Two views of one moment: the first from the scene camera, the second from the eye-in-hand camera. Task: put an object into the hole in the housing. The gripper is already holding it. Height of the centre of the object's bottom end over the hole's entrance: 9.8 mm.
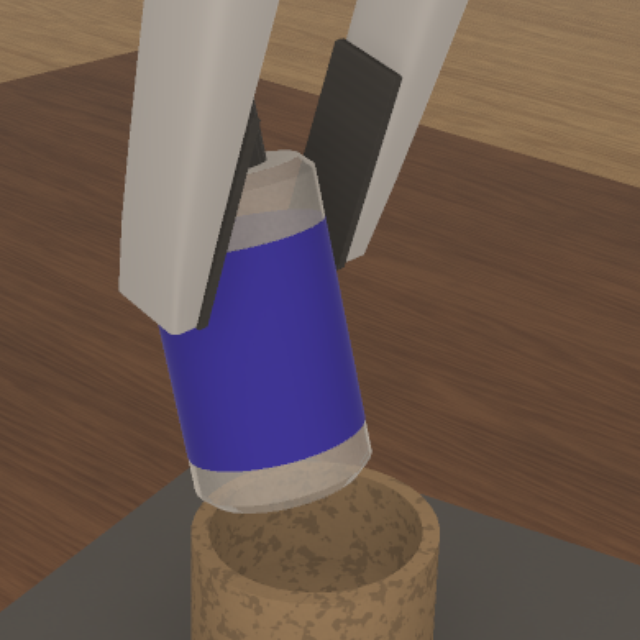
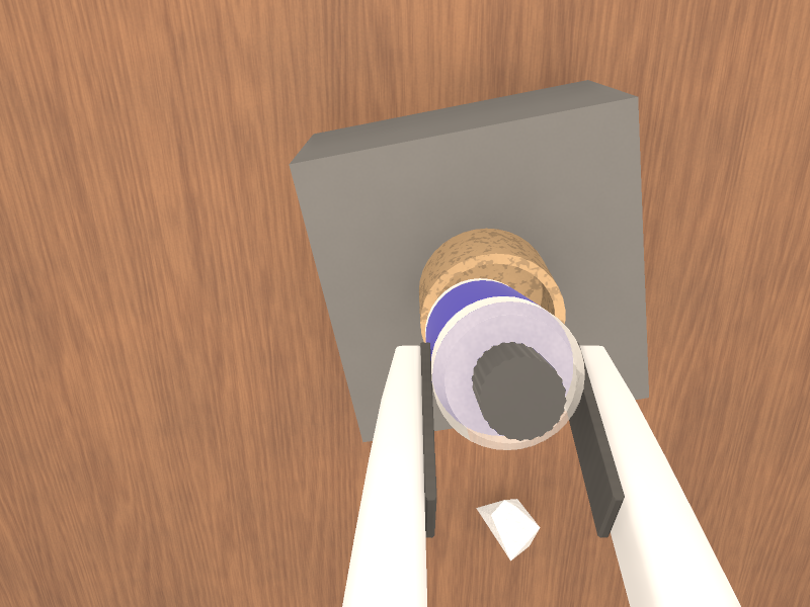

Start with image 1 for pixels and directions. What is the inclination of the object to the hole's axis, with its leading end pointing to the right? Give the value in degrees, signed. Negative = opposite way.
13
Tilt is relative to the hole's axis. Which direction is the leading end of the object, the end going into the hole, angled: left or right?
right
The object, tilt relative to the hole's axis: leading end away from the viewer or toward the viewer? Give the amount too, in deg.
11° toward
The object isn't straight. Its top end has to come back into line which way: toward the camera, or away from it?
toward
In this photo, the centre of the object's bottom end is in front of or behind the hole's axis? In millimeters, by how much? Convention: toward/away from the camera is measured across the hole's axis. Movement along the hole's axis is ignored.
2.2 mm in front
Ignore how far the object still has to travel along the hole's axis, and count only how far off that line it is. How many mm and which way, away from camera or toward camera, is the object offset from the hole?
2.2 mm toward the camera.
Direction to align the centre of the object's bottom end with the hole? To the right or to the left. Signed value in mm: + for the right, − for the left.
4.8
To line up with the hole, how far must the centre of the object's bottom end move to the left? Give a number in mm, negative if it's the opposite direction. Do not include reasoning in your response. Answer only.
-4.8
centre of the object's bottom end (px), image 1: (286, 480)
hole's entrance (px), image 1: (316, 527)
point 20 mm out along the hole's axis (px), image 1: (320, 414)
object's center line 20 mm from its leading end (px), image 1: (260, 356)
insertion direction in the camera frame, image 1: [-0.06, 0.94, 0.35]
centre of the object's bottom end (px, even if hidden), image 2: (478, 331)
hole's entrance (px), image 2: (492, 321)
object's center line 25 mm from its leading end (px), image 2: (492, 351)
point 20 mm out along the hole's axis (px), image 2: (503, 358)
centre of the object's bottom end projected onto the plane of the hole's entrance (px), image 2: (474, 314)
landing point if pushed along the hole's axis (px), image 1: (285, 535)
